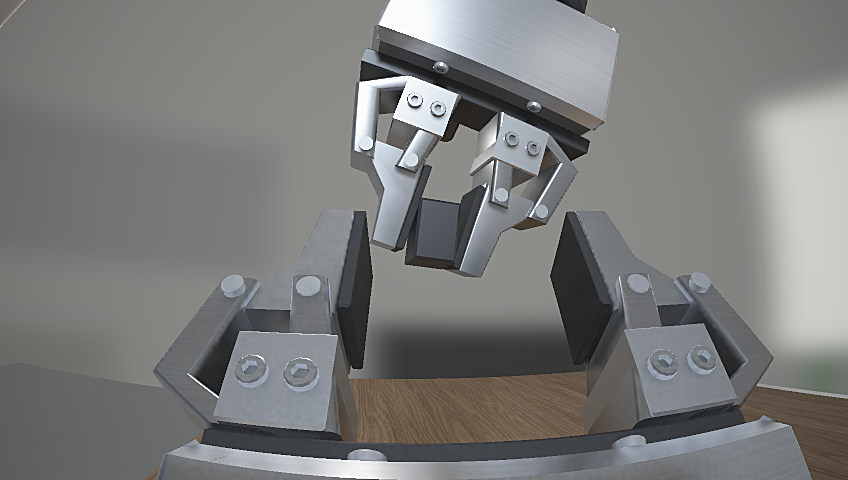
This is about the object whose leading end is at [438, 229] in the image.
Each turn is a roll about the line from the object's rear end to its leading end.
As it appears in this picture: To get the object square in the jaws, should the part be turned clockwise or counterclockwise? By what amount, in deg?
12° clockwise
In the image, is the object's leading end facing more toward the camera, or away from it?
toward
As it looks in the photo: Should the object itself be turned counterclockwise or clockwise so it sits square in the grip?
clockwise
